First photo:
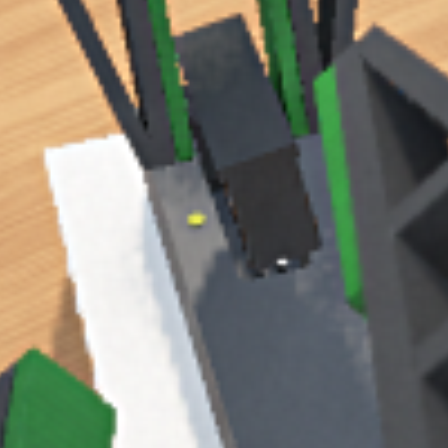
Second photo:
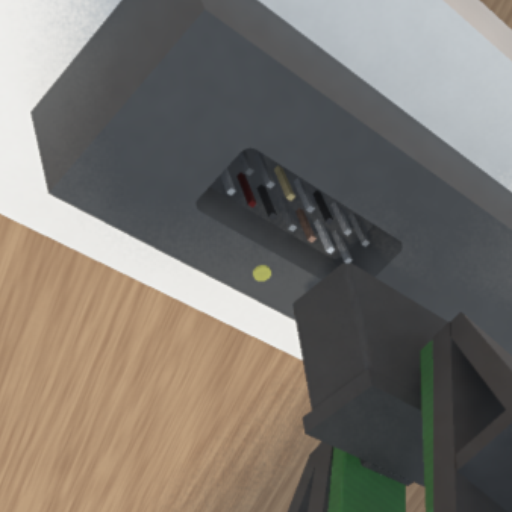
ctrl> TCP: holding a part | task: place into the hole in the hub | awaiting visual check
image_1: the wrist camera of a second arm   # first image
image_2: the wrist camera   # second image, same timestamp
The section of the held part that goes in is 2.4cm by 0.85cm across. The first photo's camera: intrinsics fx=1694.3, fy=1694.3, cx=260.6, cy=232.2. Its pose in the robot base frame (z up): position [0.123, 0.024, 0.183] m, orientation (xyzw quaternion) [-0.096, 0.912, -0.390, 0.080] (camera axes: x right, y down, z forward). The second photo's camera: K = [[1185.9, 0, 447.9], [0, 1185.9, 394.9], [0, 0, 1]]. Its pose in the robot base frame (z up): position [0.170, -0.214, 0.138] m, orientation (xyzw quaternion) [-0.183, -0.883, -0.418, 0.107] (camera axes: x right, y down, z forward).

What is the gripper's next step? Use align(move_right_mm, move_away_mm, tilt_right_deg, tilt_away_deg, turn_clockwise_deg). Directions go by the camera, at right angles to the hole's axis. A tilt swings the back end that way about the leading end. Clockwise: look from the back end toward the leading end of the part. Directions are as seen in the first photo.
align(-1.6, 9.8, 9, 0, 0)
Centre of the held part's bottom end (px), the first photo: (265,195)
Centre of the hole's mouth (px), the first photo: (253,208)
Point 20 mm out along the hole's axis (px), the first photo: (240,84)
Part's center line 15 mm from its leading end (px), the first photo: (234,101)
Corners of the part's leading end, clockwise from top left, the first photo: (209,146), (274,124), (325,249), (254,274)
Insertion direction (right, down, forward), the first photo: [0.07, 0.73, 0.68]
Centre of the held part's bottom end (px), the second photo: (394,325)
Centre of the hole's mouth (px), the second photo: (305,227)
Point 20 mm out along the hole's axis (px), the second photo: (358,349)
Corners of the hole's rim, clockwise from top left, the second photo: (248,144), (407,245), (353,297), (191,206)
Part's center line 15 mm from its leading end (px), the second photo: (421,435)
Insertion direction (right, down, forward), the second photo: [-0.34, -0.70, 0.63]
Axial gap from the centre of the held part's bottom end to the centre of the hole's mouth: 10.8 mm
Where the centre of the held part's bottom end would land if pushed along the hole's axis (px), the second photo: (365,264)
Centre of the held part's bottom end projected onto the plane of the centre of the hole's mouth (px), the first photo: (271,261)
